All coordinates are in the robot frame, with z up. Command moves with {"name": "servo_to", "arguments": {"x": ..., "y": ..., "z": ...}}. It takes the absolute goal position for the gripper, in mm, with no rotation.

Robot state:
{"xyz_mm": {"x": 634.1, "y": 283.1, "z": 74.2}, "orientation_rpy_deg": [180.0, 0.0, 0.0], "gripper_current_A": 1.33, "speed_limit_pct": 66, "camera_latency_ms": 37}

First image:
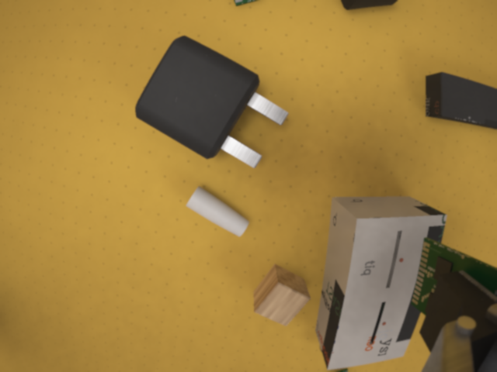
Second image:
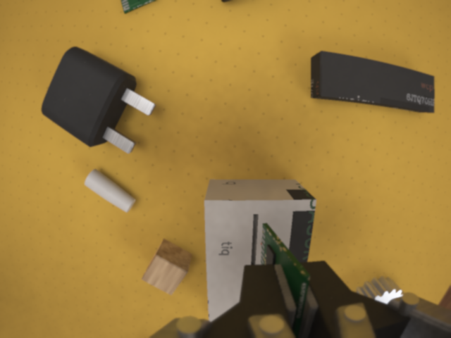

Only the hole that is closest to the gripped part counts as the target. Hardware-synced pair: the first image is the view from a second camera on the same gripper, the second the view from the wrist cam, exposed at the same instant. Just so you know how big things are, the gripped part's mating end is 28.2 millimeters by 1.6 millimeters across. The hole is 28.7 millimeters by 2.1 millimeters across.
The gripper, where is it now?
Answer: {"x": 634.1, "y": 283.1, "z": 74.2}

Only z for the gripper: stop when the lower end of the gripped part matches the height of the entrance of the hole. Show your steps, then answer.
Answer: Now at {"x": 634.1, "y": 283.1, "z": 74.2}
Move by {"x": 0.0, "y": 0.0, "z": -18.4}
x: 634.1 + 0.0 = 634.1
y: 283.1 + 0.0 = 283.1
z: 74.2 - 18.4 = 55.8
Final answer: {"name": "servo_to", "arguments": {"x": 634.1, "y": 283.1, "z": 55.8}}

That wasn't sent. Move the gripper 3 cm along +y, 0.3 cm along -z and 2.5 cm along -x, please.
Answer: {"name": "servo_to", "arguments": {"x": 609.1, "y": 313.1, "z": 71.2}}
